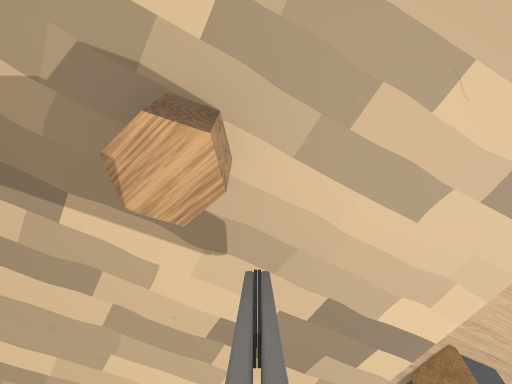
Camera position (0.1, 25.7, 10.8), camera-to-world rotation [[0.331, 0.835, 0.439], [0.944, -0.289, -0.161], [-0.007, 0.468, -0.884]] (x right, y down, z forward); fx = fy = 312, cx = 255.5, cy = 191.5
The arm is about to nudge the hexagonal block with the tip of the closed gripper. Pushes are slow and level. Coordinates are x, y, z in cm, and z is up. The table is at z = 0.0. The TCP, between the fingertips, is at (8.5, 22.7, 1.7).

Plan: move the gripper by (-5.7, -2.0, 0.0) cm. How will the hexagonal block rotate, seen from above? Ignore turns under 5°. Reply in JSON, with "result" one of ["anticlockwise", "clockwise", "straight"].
{"result": "clockwise"}
